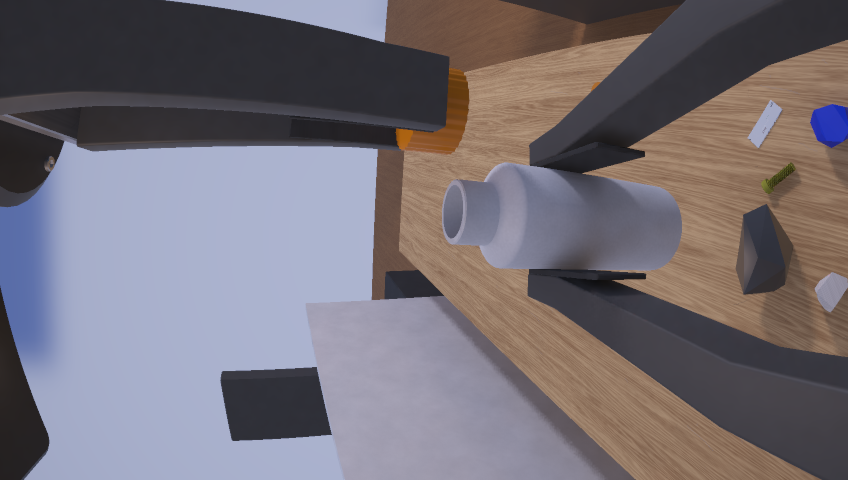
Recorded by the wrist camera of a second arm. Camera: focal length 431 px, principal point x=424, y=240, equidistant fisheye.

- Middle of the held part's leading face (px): x=452, y=112
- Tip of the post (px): x=452, y=211
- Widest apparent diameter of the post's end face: 65 px
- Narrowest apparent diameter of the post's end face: 24 px
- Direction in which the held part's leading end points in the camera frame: [0.95, 0.04, 0.30]
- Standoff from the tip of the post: 2.3 mm
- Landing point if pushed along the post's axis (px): x=459, y=113
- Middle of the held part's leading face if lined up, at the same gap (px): x=445, y=211
